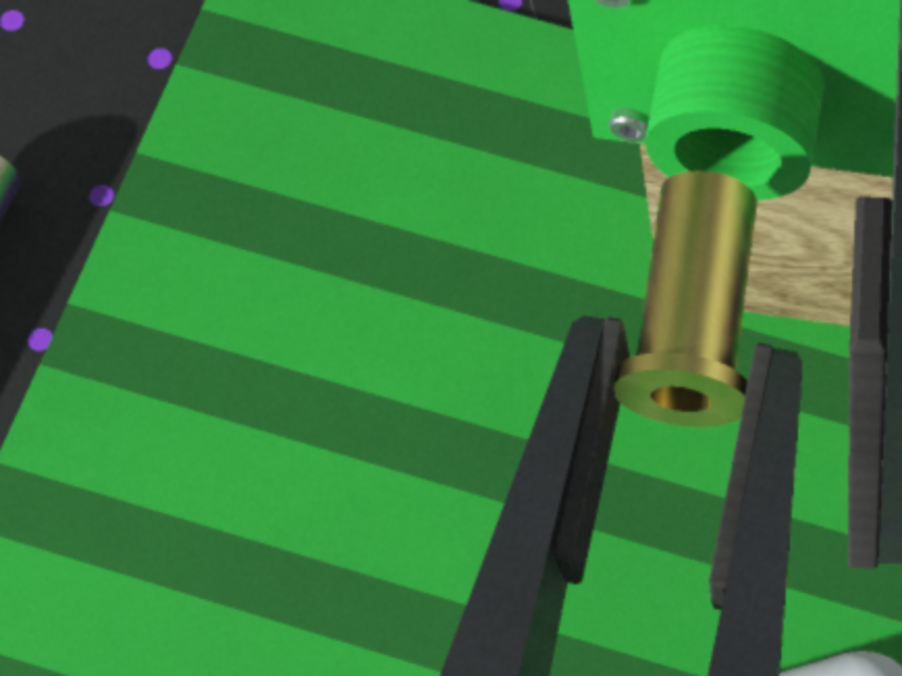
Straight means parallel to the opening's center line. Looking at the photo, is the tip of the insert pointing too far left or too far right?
It's pointing too far left.

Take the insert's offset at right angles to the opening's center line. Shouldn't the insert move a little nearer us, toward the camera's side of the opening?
No

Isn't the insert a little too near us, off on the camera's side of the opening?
Yes

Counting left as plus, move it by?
-1.4 mm

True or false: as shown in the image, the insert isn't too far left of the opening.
False

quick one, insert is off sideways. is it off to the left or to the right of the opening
to the left
